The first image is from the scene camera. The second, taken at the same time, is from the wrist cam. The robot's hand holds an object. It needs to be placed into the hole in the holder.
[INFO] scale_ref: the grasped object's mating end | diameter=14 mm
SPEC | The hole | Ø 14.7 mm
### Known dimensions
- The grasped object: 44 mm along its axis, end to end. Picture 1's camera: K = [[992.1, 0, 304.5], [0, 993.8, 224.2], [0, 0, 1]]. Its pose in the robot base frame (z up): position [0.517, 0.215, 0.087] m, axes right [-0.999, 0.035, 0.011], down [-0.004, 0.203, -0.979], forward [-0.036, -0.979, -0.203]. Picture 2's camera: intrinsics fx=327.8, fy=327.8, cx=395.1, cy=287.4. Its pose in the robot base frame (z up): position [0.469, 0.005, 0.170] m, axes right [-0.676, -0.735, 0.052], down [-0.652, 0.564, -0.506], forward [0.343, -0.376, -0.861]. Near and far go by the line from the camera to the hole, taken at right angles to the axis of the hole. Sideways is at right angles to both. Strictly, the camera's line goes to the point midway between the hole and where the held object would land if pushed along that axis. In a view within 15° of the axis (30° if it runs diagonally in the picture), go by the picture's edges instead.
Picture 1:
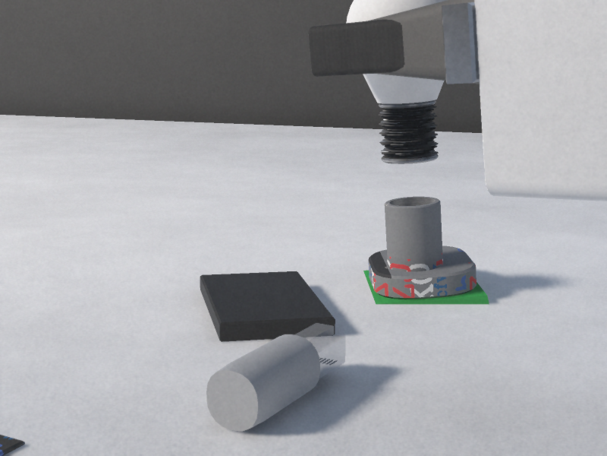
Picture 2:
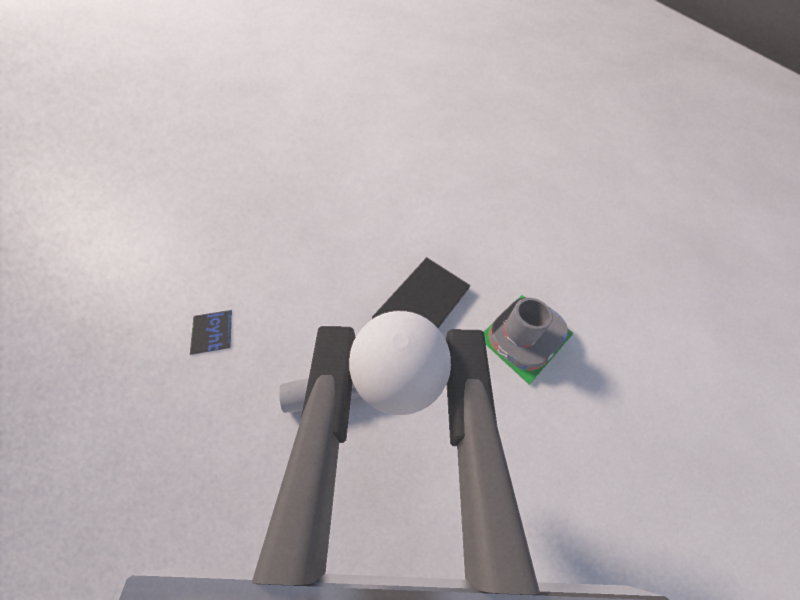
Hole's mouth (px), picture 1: [412, 201]
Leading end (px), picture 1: [409, 159]
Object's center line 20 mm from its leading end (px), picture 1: [405, 74]
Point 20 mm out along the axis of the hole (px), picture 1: [409, 139]
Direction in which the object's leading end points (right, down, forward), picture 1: [0.07, 0.98, 0.20]
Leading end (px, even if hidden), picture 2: [399, 394]
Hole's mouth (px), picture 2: [533, 312]
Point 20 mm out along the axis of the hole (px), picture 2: [549, 290]
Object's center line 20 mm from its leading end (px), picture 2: [399, 374]
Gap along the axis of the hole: 25.6 mm
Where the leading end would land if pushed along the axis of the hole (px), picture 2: [398, 412]
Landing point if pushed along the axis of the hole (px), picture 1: [414, 264]
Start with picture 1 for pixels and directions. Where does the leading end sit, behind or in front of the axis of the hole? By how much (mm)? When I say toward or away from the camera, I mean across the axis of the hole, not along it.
80.8 mm in front
